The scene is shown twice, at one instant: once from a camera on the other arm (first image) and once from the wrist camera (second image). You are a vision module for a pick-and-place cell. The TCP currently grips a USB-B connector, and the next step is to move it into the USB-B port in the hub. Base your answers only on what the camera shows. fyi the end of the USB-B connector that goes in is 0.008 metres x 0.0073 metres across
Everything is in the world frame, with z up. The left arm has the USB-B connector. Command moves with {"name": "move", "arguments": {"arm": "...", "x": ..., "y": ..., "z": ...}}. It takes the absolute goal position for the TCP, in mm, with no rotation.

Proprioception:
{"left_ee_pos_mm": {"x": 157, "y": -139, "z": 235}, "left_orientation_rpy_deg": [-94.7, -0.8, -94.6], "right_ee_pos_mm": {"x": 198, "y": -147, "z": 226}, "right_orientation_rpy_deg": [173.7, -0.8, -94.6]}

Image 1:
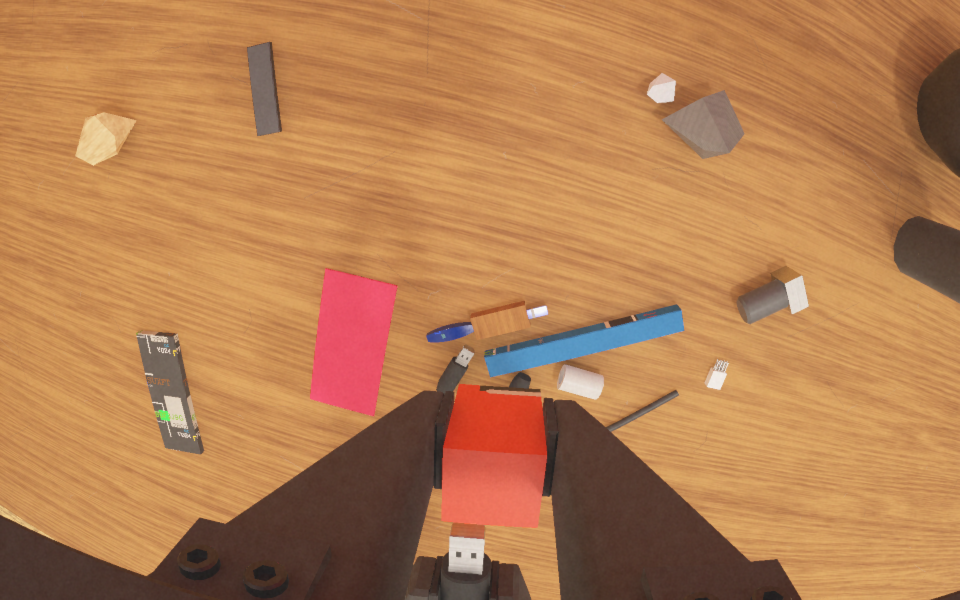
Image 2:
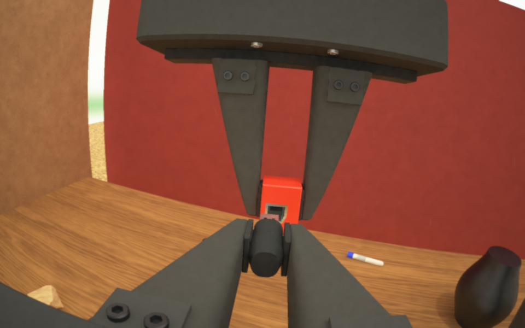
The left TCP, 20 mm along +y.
{"name": "move", "arguments": {"arm": "left", "x": 157, "y": -119, "z": 235}}
